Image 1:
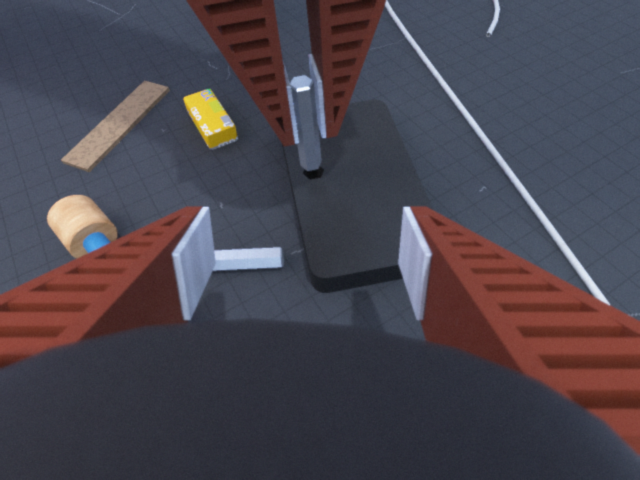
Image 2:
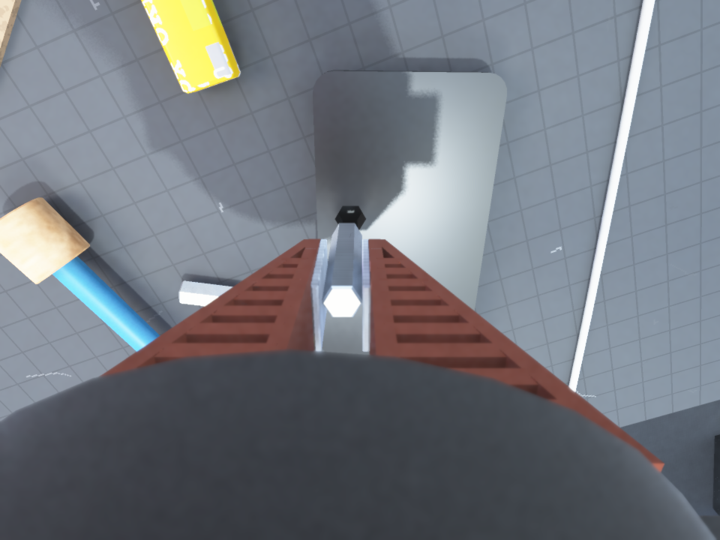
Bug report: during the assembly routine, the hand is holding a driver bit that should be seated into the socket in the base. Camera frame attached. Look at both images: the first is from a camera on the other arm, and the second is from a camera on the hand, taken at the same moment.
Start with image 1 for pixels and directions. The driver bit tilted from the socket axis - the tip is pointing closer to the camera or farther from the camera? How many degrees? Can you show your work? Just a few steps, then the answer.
Tip at (311, 164)
30 mm back along its center line: (304, 112)
If it were straight, that would be at (307, 112)
The difference has a component of 0.3 px closer to the camera
At about 1.6 px/mm, that's 0.3 / 1.6 = 0.2 mm
Its back end leans asin(0.2 / 30) = 0° that way
So: 0 deg

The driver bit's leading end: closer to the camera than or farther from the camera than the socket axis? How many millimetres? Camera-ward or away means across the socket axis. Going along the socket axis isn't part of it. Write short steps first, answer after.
Image 1: tip at (311, 164), socket at (313, 171)
Image 2: tip at (347, 234), socket at (350, 219)
Let g be the gap along the axis, d the offset away from image 1's camera, and s the offset to the right in image 1
s ≈ -0.9 mm
In image 1 it looks 3.4 mm out along the axis: 0.69 g + 0.72 d = 3.4
In image 2 it looks 5.1 mm out along the axis: 0.33 g - 0.92 d + 0.2 s = 5.1
Solving: g = 7.9 mm, d = -2.9 mm
So: Closer, 2.9 mm

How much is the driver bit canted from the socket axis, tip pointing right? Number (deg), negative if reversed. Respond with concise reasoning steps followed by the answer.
Tip at (311, 164)
30 mm back along its center line: (304, 112)
If it were straight, that would be at (307, 112)
The difference has a component of 3.1 px left
At about 2.45 px/mm, that's 3.1 / 2.45 = 1.3 mm
Its back end leans asin(1.3 / 30) = 2° that way, so its tip points right
So: 2

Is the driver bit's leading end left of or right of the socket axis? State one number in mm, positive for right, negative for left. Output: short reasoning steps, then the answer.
Tip at (311, 164), socket at (313, 171)
Gap along the axis ≈ 8.0 mm
Pushed straight in, it lands at (311, 176)
Its miss has a component of 1.8 px left
Scale that way ≈ 2.07 px/mm
Offset = 1.8 / 2.07 = 0.9 mm
So: -0.9

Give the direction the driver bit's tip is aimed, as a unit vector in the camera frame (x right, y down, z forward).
[0.07, 0.56, 0.82]

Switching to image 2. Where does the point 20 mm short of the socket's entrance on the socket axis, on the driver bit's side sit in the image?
(352, 240)

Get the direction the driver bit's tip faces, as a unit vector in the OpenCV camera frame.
[0.00, -0.44, 0.90]

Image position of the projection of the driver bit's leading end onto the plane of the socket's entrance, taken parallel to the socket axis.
(346, 226)
